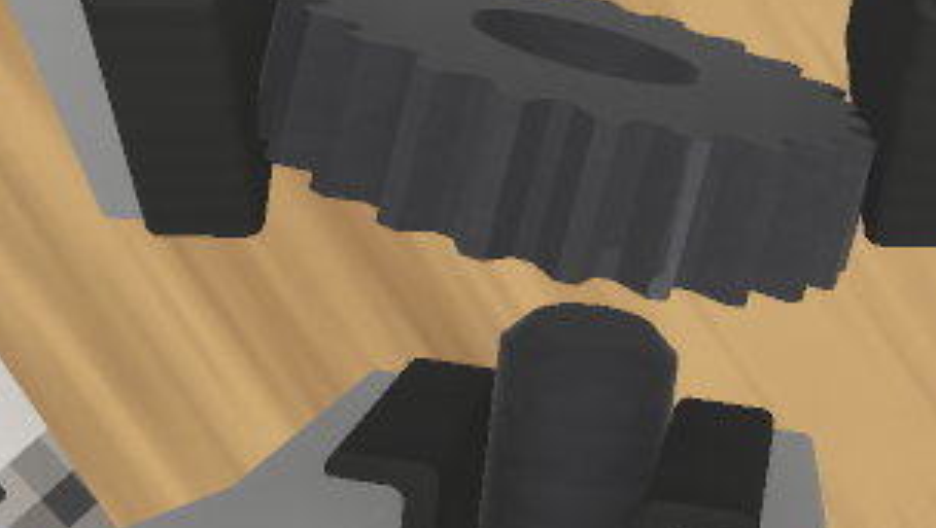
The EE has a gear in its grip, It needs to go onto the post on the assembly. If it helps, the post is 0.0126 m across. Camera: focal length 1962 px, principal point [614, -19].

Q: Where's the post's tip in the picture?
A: [592, 324]

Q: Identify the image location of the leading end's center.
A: [549, 183]

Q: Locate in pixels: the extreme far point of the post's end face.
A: [593, 304]

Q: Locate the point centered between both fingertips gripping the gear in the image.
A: [567, 130]

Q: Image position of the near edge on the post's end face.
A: [590, 346]

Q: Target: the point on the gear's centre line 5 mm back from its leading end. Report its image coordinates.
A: [569, 107]

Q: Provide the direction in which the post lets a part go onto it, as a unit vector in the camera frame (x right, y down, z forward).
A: [-0.12, 0.98, 0.15]

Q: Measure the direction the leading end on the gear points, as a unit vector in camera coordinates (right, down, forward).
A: [-0.25, 0.96, 0.15]

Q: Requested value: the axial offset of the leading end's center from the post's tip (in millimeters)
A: 13 mm

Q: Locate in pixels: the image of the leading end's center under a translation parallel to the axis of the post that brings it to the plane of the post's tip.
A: [526, 381]

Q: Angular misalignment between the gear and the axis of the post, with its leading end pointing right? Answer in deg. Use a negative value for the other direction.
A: -8

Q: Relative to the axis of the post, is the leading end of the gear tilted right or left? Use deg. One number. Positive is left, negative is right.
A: 8

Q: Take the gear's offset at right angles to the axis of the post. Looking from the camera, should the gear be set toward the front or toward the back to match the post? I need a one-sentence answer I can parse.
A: It should be set toward the back.

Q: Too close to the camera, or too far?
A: Too close.

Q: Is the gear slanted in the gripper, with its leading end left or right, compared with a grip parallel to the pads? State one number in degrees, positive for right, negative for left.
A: -13

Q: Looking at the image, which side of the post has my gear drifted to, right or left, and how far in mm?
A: Left, 4 mm

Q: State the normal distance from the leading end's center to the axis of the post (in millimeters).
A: 13 mm
